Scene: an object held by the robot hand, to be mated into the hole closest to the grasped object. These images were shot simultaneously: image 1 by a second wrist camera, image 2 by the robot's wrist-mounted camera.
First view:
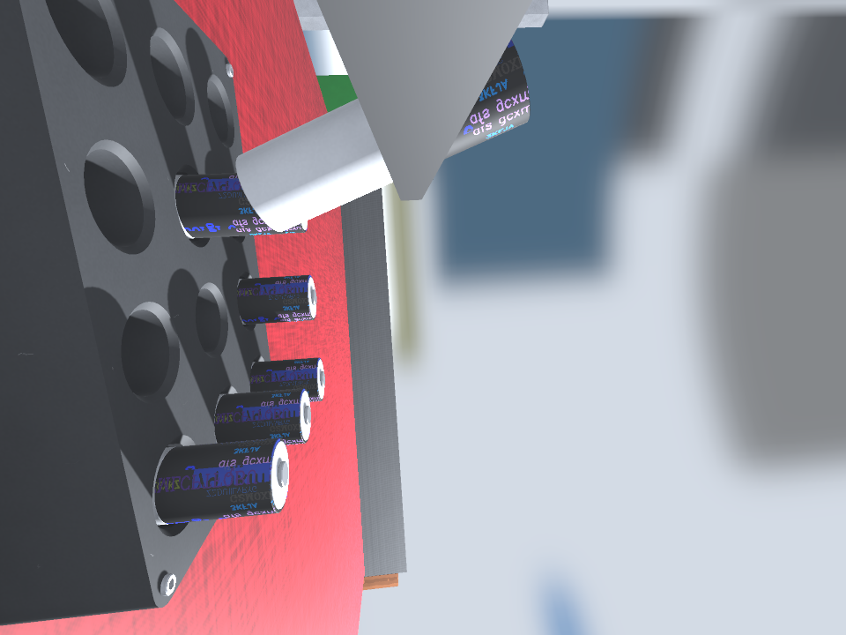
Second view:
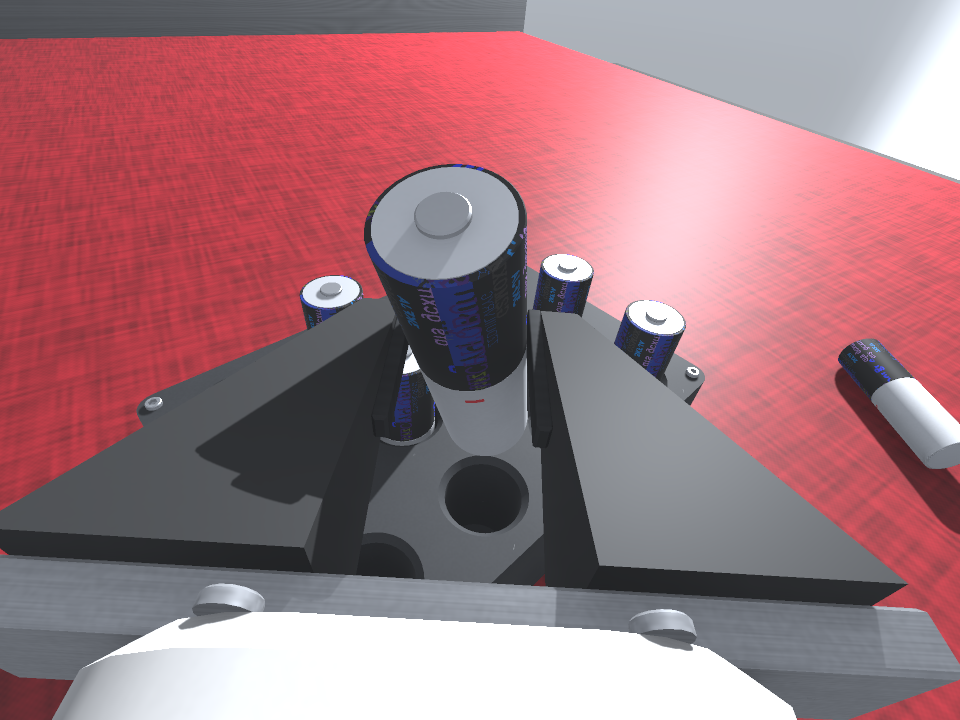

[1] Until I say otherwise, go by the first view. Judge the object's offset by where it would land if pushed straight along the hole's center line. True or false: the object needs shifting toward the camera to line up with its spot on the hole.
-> True
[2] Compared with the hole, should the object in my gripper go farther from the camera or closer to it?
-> It should go closer to the camera.
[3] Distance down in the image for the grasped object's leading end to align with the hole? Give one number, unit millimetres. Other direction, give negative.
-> -0.3
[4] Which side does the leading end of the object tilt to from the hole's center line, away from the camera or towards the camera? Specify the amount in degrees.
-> away, 6.5°
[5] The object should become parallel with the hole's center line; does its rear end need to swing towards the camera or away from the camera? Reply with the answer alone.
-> away
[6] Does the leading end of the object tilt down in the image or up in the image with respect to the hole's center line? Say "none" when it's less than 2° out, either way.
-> down
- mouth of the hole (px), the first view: (124, 199)
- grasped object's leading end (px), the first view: (261, 194)
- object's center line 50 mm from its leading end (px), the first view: (437, 113)
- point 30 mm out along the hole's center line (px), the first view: (247, 194)
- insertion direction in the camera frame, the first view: [-0.99, 0.07, -0.08]
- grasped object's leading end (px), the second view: (486, 416)
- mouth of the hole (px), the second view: (483, 493)
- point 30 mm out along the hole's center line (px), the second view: (492, 430)
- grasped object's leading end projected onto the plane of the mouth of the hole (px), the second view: (477, 486)
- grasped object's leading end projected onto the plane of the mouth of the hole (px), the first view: (130, 200)
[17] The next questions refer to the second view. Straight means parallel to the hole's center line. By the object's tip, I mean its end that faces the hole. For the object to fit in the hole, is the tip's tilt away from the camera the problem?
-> Yes
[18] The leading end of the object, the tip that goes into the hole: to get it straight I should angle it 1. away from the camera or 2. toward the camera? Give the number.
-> 2
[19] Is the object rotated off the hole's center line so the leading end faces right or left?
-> right
